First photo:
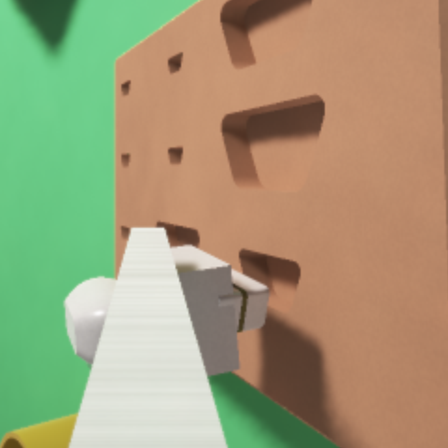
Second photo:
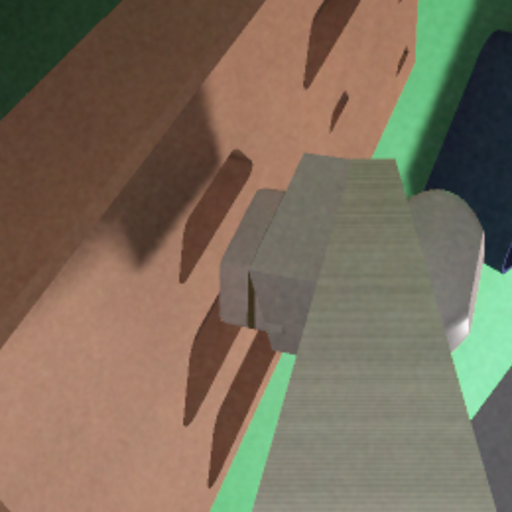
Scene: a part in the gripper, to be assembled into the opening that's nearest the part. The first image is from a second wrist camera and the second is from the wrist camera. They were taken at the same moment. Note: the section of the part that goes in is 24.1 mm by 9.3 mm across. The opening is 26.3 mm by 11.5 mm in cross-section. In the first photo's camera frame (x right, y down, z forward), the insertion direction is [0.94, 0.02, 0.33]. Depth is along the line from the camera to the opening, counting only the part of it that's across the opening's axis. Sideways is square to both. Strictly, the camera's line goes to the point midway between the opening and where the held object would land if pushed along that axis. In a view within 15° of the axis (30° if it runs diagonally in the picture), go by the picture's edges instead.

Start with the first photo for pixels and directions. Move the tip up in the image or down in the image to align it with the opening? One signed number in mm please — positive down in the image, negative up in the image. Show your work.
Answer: Tip at x=245, y=295, opening at x=267, y=280
Gap along the axis ≈ 8.8 mm
Pushed straight in, it lands at x=281, y=292
Its miss has a component of 13.8 px down in the image
Scale that way ≈ 4.68 px/mm
Offset = 13.8 / 4.68 = 2.9 mm
Answer: -2.9
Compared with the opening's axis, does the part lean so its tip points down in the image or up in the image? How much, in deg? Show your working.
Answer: Tip at x=245, y=295
30 mm back along its center line: x=107, y=319
If it were straight, that would be at x=109, y=306
The difference has a component of 13.5 px down in the image
At about 5.33 px/mm, that's 13.5 / 5.33 = 2.5 mm
Its back end leans asin(2.5 / 30) = 5° that way, so its tip points up in the image
Answer: up, 5°
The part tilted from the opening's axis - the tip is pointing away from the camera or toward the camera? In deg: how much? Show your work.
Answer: If it were straight, the part would be seen about 62° from end-on
It's seen about 67° from end-on
Its back end leans 67 - 62 = 5° away from the camera, so its tip points toward the camera
Answer: toward, 5°
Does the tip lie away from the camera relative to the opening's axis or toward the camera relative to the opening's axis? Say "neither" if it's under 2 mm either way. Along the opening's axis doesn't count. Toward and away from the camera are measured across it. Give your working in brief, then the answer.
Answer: The first photo: tip at x=245, y=295, opening at x=267, y=280
The second photo: tip at x=245, y=241, opening at x=215, y=204
Let g be the gap along the axis, d the offset away from the first photo's camera, and s the offset downward in the first photo
s ≈ 2.9 mm
In the first photo it looks 4.8 mm out along the axis: 0.86 g + 0.51 d - 0.01 s = 4.8
In the second photo it looks 4.1 mm across the axis (down is positive): -0.94 d - 0.34 s = 4.1
Solving: g = 8.8 mm, d = -5.4 mm
Answer: toward
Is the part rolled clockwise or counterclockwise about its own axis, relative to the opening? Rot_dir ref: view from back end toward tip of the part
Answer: clockwise
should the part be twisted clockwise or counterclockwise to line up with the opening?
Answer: counterclockwise
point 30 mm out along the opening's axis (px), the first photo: x=142, y=288
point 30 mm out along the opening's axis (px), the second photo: x=381, y=254
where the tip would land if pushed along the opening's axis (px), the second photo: x=196, y=226
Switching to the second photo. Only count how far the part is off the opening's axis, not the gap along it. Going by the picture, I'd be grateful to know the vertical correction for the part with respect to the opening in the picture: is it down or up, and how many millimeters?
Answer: Up, 4.2 mm
